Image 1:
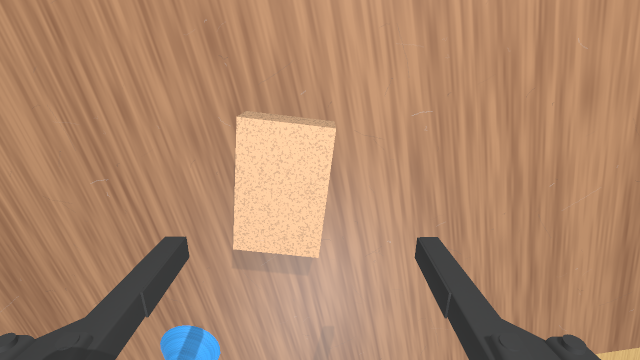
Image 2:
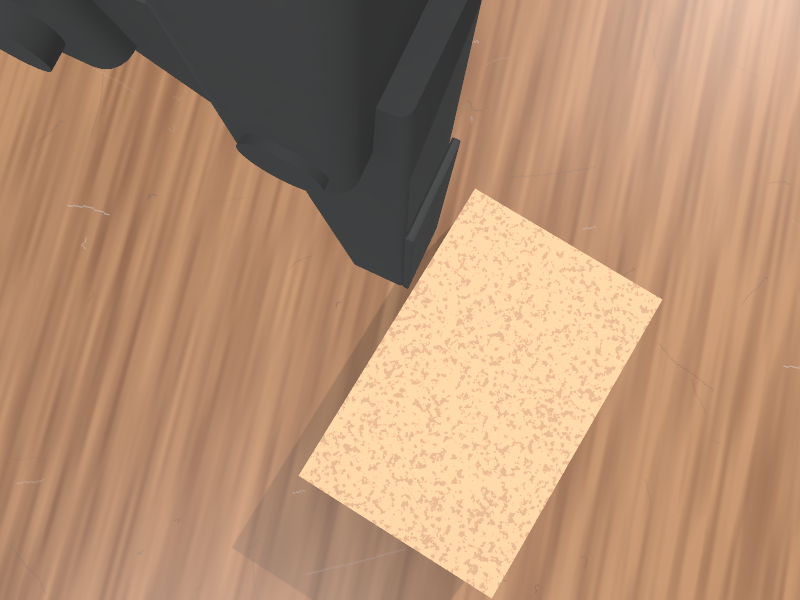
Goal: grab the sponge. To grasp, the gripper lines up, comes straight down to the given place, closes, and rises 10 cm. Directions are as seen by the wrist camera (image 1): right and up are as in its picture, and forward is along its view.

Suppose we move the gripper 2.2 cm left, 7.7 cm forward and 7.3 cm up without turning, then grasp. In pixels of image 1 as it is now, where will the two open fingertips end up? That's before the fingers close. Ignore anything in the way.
[203, 108] and [345, 109]

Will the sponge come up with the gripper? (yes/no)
no

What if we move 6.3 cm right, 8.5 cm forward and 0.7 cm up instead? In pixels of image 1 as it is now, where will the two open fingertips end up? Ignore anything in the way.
[334, 209] and [470, 210]

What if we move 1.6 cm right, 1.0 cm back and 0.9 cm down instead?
[218, 275] and [466, 276]
